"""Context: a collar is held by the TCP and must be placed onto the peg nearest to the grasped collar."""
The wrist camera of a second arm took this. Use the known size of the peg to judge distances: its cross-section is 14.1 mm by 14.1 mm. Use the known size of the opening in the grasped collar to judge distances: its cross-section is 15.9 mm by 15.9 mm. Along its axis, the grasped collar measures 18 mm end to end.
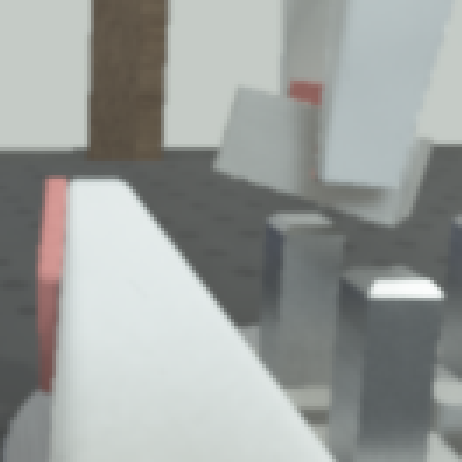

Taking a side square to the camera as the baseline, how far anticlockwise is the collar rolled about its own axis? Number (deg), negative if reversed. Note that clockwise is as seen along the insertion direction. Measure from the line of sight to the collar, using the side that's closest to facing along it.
-8.6
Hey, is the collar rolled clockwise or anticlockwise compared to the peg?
Clockwise
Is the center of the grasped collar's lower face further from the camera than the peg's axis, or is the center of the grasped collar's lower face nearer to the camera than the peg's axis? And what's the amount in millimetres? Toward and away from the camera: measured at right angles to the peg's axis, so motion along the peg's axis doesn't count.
Can't tell exactly from this view: somewhere between 19.0 mm nearer and 2.0 mm nearer. A closer look or another angle would help.
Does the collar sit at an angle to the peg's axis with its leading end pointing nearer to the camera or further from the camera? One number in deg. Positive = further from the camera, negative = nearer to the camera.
-4.6
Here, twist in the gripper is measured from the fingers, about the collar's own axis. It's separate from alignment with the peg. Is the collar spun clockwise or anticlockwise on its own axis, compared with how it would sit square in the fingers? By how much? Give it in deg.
Clockwise, 20.0°
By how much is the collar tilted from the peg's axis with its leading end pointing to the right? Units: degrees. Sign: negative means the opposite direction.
-13.1
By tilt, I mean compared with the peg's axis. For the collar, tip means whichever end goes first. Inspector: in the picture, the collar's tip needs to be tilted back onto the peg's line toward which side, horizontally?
Right
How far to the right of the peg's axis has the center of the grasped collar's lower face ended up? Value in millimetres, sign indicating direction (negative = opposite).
2.0
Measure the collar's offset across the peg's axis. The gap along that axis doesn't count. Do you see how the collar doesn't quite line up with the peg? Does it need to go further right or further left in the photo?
It needs to go further left.
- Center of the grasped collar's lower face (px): (315, 193)
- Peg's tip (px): (305, 218)
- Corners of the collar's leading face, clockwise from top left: (211, 168), (254, 165), (409, 214), (393, 227)
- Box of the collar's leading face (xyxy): [211, 165, 409, 227]
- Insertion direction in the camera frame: [-0.03, 0.98, 0.18]
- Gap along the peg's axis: 8.3 mm
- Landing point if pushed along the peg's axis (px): (313, 229)
